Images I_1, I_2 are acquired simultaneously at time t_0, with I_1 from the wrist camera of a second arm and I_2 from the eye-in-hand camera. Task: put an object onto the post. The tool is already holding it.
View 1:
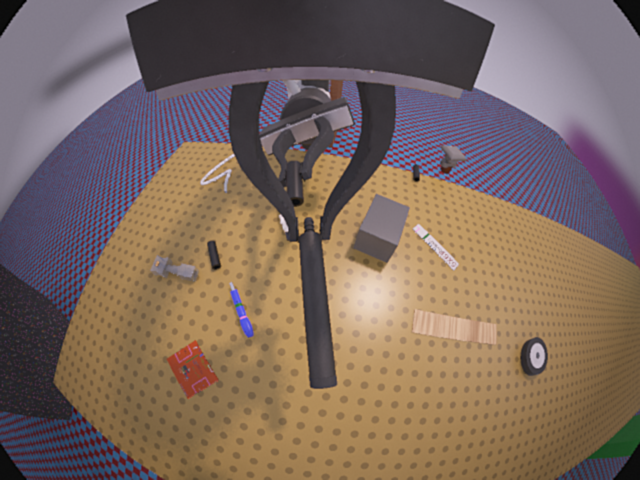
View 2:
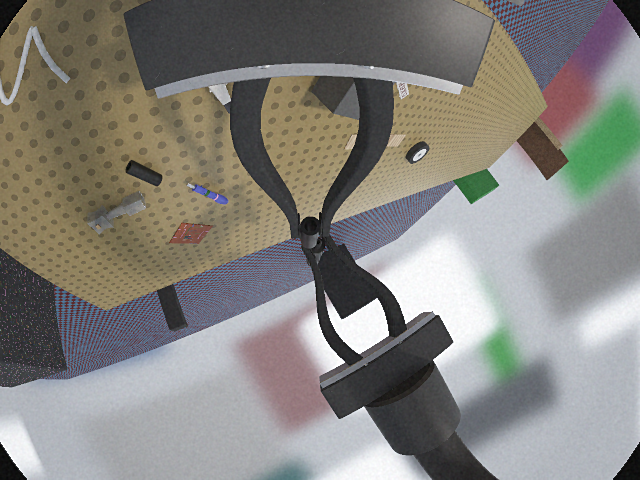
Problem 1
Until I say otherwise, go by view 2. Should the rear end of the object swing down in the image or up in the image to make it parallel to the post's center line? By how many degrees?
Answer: 1° down

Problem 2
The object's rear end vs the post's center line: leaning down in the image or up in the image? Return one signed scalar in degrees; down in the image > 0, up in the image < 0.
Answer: -1

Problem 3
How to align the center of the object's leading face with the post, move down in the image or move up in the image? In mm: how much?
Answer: 3.2 mm up

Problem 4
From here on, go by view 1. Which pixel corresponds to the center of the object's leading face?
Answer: (295, 202)

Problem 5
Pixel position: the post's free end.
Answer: (308, 219)

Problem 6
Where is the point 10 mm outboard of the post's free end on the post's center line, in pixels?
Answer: (307, 207)

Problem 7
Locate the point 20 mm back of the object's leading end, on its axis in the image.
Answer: (294, 182)

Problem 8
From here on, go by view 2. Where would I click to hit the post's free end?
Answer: (317, 241)

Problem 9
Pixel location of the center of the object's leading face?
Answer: (309, 240)

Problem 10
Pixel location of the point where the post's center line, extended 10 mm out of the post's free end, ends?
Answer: (318, 239)

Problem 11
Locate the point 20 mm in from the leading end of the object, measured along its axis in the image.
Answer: (309, 233)

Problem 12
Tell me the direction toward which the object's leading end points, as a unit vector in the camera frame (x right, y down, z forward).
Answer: [-0.07, 0.25, 0.96]

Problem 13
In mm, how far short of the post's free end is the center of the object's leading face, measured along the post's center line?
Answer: 16.3 mm

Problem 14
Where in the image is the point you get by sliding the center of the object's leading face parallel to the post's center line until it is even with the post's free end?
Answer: (308, 245)

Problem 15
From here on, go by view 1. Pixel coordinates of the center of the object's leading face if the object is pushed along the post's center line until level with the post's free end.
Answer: (296, 220)

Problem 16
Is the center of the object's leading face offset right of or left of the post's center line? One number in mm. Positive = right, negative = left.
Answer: -8.8

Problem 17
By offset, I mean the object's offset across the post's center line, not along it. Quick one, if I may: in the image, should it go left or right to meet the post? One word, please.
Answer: right
